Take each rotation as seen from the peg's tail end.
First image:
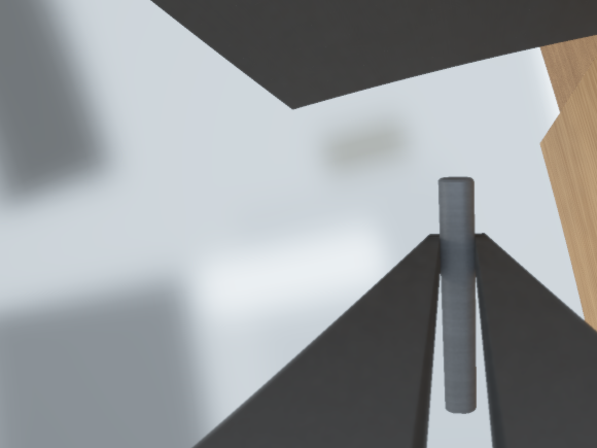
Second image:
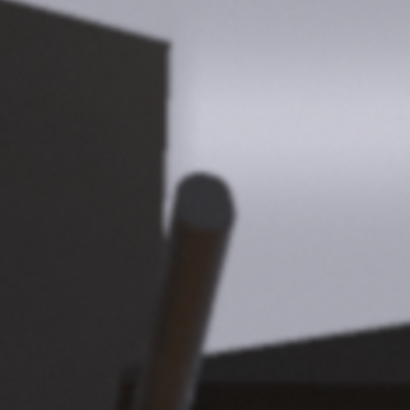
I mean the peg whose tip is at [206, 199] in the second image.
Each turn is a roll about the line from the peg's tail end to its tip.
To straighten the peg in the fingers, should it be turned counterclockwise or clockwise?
Counterclockwise
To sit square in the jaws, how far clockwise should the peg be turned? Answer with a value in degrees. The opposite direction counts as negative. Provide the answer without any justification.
-5
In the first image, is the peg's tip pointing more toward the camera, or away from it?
Away
